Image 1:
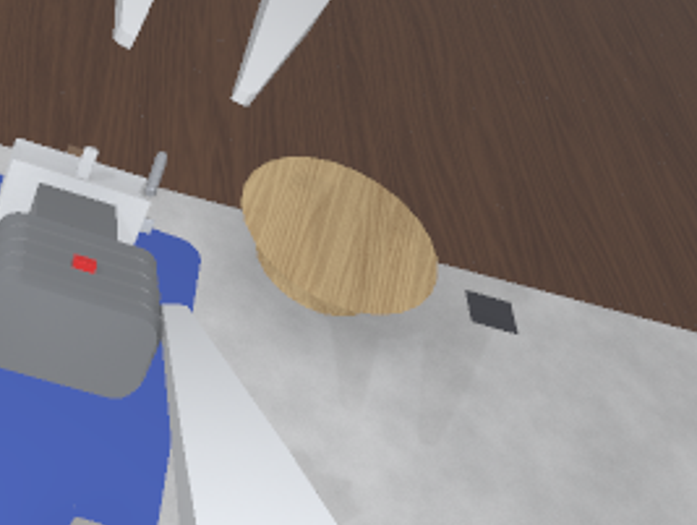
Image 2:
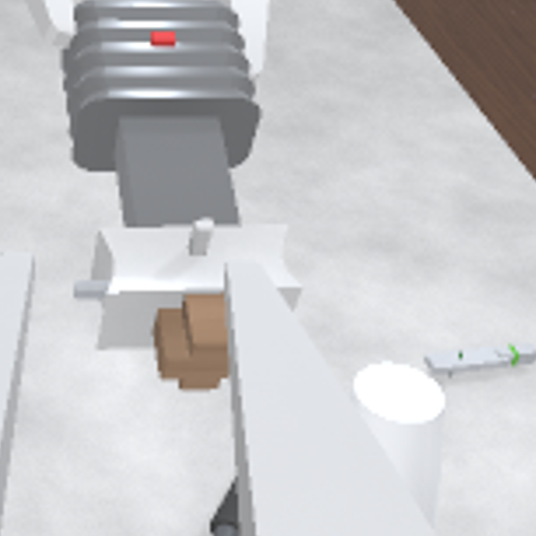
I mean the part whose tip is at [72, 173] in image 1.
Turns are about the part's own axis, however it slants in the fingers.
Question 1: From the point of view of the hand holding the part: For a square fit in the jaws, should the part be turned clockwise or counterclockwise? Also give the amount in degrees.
Counterclockwise, 16°
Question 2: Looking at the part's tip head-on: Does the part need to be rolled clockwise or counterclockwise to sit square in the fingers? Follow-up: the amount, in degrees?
Clockwise, 16°
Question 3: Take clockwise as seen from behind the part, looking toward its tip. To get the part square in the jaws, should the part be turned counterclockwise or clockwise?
Counterclockwise
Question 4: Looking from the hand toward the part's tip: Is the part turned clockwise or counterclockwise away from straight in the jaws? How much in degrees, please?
Clockwise, 16°
